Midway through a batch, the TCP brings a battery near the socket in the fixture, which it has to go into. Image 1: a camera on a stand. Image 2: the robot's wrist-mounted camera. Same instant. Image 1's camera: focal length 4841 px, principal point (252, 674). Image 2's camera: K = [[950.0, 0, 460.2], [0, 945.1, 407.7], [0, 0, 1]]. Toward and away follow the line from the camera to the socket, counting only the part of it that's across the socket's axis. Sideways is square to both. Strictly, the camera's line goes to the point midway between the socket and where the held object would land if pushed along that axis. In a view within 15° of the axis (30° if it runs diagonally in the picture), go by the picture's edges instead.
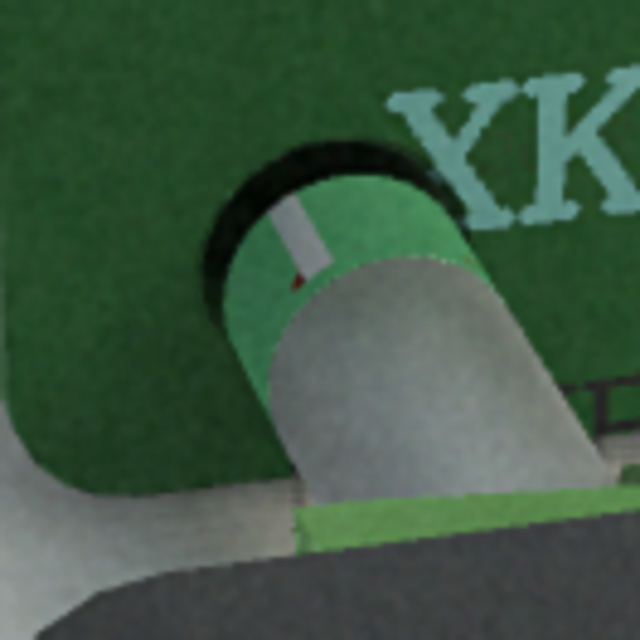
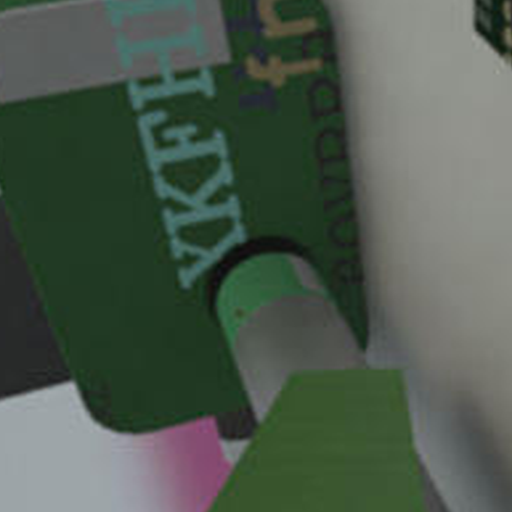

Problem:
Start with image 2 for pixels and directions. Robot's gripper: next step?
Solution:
It's lined up and straight, so slide it straight in.
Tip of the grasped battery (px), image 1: (345, 288)
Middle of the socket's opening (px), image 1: (333, 268)
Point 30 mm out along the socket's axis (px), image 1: (445, 464)
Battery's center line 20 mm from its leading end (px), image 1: (419, 418)
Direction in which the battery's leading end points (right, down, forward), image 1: [-0.24, -0.51, 0.83]
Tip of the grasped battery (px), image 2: (271, 299)
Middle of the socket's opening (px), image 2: (266, 289)
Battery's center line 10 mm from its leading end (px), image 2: (286, 332)
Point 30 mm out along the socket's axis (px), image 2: (314, 393)
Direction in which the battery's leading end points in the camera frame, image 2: [-0.38, -0.61, 0.70]
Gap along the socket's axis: 3 mm
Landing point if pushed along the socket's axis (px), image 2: (266, 289)
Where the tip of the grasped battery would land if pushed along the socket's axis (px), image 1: (333, 268)
